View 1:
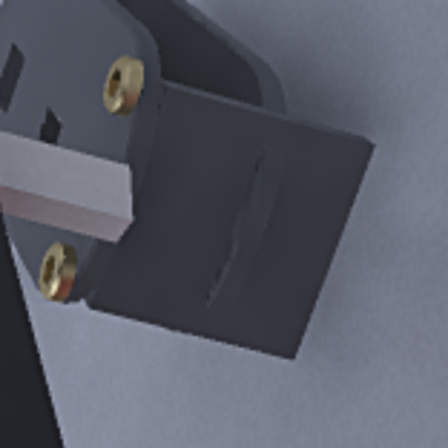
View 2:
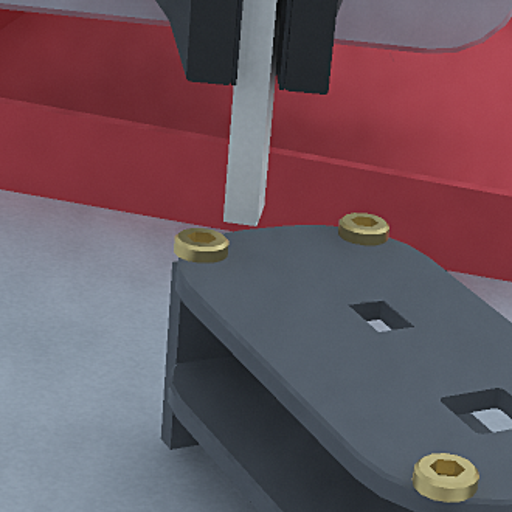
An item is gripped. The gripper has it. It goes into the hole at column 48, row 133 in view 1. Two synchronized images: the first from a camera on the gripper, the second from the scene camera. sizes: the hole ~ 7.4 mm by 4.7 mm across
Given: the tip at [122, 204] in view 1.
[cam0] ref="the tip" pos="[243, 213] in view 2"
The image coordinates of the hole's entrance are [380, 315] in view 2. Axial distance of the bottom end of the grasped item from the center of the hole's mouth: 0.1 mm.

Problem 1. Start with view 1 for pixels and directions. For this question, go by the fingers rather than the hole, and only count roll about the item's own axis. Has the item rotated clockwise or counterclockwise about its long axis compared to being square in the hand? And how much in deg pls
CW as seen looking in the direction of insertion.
10° clockwise
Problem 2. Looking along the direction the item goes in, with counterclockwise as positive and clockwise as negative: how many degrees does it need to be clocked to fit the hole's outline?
34°
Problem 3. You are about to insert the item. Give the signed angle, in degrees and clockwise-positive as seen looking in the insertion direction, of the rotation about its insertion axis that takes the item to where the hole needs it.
-34°
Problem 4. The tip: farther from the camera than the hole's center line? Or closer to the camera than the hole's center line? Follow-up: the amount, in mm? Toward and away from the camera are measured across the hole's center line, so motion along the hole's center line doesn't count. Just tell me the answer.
31 mm closer
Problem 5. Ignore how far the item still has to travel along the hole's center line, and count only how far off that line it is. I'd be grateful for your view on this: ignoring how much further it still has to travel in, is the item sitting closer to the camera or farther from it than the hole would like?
closer
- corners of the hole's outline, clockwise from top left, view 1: [48, 107], [61, 125], [49, 160], [36, 141]
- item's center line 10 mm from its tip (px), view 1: [35, 180]
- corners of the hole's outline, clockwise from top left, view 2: [348, 304], [382, 299], [413, 326], [379, 331]
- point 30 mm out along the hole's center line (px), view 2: [411, 72]
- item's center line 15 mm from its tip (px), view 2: [253, 103]
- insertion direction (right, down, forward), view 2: [-0.18, 0.88, 0.45]
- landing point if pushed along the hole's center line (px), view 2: [243, 214]
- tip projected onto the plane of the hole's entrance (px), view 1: [124, 204]
